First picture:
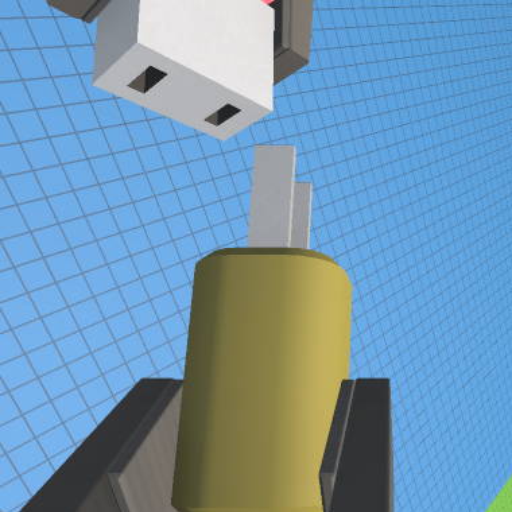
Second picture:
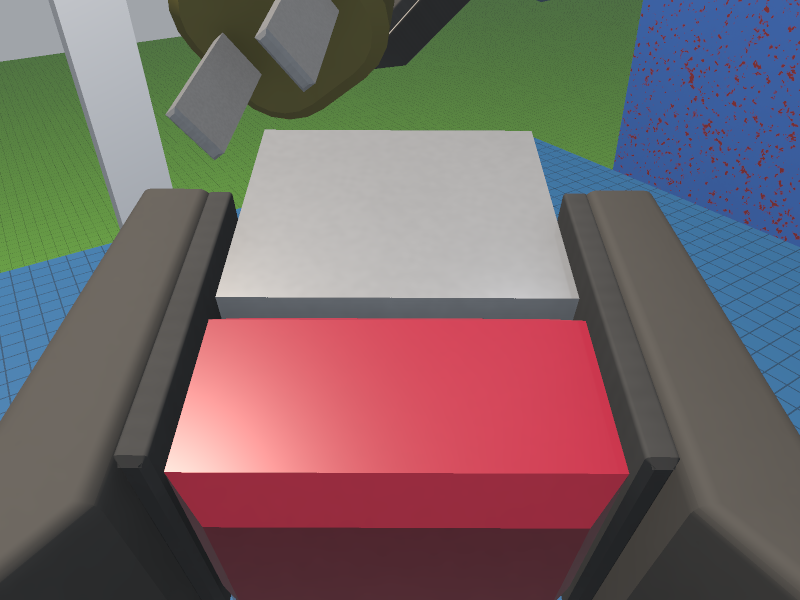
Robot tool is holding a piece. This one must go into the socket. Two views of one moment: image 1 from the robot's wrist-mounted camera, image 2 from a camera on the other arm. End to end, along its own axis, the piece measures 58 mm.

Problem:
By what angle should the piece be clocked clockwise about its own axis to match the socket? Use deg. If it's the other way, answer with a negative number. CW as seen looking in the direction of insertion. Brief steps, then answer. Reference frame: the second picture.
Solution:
Across its tip, its midline runs from (211, 75) to (261, 125)
Matched to the socket, that would run from (231, 69) to (243, 131)
So it's rolled about 38° clockwise
=> -38

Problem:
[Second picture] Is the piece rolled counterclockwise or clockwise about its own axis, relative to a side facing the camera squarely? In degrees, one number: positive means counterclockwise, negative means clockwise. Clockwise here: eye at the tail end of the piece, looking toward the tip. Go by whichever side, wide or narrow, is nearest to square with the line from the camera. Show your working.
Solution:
Across its tip, its midline runs from (211, 75) to (261, 125)
Square to the camera, that would run from (205, 83) to (267, 118)
So it's rolled about 19° counterclockwise
=> 19

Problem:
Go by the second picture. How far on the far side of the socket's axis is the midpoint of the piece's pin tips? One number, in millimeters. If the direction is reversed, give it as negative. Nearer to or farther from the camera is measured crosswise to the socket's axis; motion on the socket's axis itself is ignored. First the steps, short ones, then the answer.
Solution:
The second picture: tip at (237, 101), socket at (397, 200)
The first picture: tip at (285, 165), socket at (186, 98)
Let g be the gap along the axis, d the offset away from the second picture's camera, and s the offset to the right in the second picture
s ≈ -16.1 mm
In the second picture it looks 9.2 mm out along the axis: 0.59 g - 0.78 d - 0.19 s = 9.2
In the first picture it looks 7.8 mm out along the axis: 0.85 g + 0.51 d - 0.13 s = 7.8
Solving: g = 7.9 mm, d = -1.9 mm
=> -1.9

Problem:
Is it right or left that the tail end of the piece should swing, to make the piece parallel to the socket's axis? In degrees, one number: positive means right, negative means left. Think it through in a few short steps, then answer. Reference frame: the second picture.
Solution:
Tip at (237, 101)
20 mm back along its center line: (278, 20)
If it were straight, that would be at (268, 18)
The difference has a component of 9.7 px right
At about 8.8 px/mm, that's 9.7 / 8.8 = 1.1 mm
Its tail end leans asin(1.1 / 20) = 3° that way, so its tip points left
=> -3

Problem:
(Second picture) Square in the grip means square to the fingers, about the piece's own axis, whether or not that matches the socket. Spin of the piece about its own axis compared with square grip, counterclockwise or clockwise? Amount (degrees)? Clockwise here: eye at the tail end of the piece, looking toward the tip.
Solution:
0 degrees
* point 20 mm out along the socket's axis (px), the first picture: (181, 215)
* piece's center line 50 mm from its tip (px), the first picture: (266, 461)
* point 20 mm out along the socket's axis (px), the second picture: (398, 96)
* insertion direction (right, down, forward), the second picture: [0.00, 0.71, -0.70]
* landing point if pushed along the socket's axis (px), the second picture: (220, 146)
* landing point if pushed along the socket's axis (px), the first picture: (286, 124)

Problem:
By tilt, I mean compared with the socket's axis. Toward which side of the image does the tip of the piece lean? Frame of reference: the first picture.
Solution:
Right
